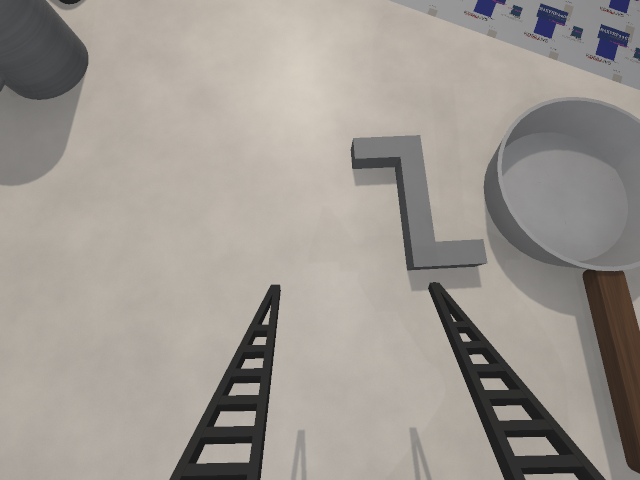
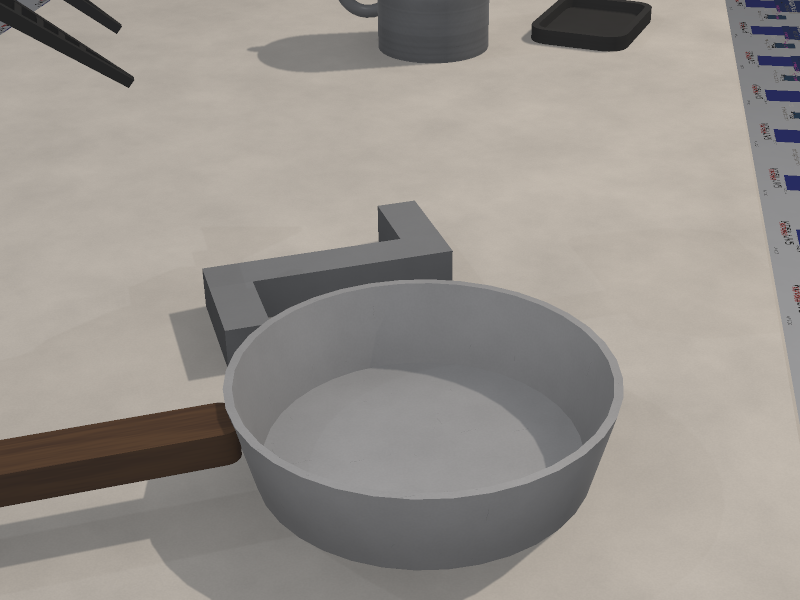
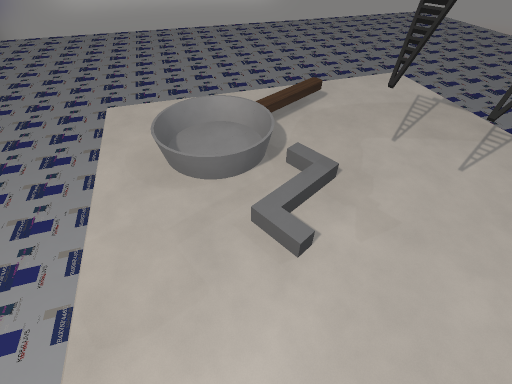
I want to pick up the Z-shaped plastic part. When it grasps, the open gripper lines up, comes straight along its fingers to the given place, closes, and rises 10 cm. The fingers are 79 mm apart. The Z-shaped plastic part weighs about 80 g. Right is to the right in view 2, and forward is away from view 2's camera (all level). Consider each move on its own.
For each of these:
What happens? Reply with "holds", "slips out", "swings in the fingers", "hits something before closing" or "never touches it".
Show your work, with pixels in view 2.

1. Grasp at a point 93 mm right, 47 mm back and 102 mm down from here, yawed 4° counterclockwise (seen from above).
Open fingertips: (297, 248) and (341, 320)
Their height above the table: 9 mm
Way in: clear.
The fingers overlap it by 21 mm from their tips.
Width at the pads: 20 mm
Once gripped, the pads press on it head-on.
Weight: about 80 g
Center of mass: (329, 278)
The pads can hold that.
Answer: holds

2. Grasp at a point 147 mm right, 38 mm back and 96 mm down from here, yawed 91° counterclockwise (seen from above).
Open fingertips: (351, 271) and (503, 250)
Their height above the table: 15 mm
Way in: a finger hits the Z-shaped plastic part at (343, 267).
Answer: hits something before closing

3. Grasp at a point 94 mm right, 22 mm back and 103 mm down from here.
Open fingertips: (309, 228) and (341, 297)
Their height above the table: 8 mm
Way in: clear.
The fingers overlap it by 23 mm from their tips.
Width at the pads: 20 mm
Once gripped, the pads press on it head-on.
Weight: about 80 g
Center of mass: (329, 278)
The pads can hold that.
Answer: holds

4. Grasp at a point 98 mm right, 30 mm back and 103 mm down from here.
Open fingertips: (315, 234) and (347, 305)
Their height above the table: 8 mm
Way in: clear.
The fingers overlap it by 23 mm from their tips.
Width at the pads: 20 mm
Once gripped, the pads press on it head-on.
Weight: about 80 g
Center of mass: (329, 278)
The pads can hold that.
Answer: holds

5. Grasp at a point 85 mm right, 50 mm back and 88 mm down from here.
Open fingertips: (286, 225) and (317, 297)
Their height above the table: 24 mm
Way in: clear.
Between the pads: nothing. They close 1 mm to the side of it.
Answer: never touches it

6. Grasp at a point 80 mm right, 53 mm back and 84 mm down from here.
Open fingertips: (277, 220) and (306, 292)
Their height above the table: 28 mm
Way in: clear.
Between the pads: nothing. They close 6 mm to the side of it.
Answer: never touches it

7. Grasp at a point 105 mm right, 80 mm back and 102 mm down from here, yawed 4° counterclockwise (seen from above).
Open fingertips: (318, 277) and (367, 356)
Their height above the table: 10 mm
Way in: a finger hits the pan at (278, 315).
Answer: hits something before closing

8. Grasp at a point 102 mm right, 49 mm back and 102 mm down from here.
Open fingertips: (322, 249) and (356, 323)
Their height above the table: 9 mm
Way in: clear.
The fingers overlap it by 22 mm from their tips.
Width at the pads: 21 mm
Once gripped, the pads press on it head-on.
Weight: about 80 g
Center of mass: (329, 278)
The pads can hold that.
Answer: holds
